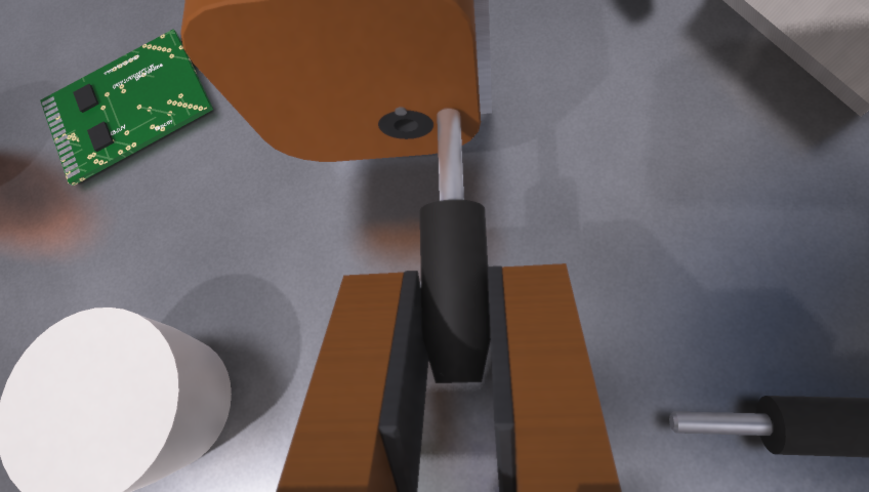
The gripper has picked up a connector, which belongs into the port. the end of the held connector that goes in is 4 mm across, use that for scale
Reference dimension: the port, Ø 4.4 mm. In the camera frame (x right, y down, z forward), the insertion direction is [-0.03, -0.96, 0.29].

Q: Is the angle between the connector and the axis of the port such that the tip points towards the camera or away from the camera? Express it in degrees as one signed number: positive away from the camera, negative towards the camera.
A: -2
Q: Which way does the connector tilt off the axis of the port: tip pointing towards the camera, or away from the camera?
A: towards
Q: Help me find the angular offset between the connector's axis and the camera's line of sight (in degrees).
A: 60°
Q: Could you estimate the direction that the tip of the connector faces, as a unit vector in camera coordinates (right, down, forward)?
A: [-0.03, -0.97, 0.26]
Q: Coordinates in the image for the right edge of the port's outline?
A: (418, 125)
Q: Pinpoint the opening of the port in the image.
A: (406, 125)
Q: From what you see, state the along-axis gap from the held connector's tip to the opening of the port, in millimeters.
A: 0.2 mm
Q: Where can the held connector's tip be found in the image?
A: (448, 111)
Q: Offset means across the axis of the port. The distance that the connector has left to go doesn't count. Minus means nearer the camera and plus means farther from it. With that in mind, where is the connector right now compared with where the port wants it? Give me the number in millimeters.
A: -4.6 mm
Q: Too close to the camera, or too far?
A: Too close.
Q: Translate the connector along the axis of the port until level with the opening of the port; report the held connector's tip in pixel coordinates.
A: (448, 110)
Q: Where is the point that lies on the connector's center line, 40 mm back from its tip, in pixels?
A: (457, 348)
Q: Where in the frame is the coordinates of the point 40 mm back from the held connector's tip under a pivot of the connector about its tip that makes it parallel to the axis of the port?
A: (457, 347)
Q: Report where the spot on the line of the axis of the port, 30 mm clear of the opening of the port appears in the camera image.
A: (407, 288)
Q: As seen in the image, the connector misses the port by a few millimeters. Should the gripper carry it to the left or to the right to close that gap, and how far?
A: To the left, 7.5 mm
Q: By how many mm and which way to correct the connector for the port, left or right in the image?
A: 7.5 mm left
